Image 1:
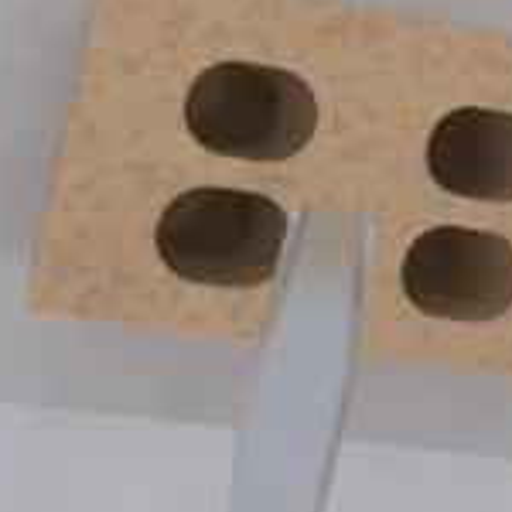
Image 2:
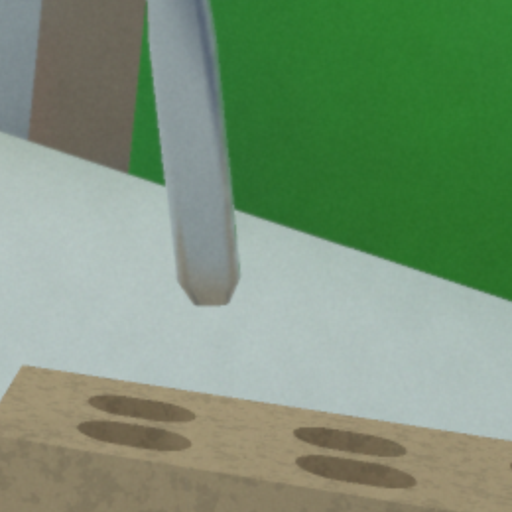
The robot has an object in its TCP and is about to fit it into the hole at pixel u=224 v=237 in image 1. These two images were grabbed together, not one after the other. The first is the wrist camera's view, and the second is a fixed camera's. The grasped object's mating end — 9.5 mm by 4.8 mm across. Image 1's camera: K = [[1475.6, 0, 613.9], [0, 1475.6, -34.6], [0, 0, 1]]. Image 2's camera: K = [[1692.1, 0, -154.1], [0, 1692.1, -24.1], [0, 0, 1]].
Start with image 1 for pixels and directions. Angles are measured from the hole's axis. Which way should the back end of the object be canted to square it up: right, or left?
It should be canted right.

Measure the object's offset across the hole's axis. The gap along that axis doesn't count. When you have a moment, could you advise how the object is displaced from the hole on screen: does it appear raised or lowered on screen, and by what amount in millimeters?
Raised, 4 mm

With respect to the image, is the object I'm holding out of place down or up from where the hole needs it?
up

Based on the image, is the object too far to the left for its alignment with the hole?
No

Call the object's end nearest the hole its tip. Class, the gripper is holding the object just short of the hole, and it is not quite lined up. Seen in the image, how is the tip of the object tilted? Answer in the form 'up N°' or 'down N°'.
up 16°

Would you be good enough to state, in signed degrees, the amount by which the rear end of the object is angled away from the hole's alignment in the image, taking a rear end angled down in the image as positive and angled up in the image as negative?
+16°
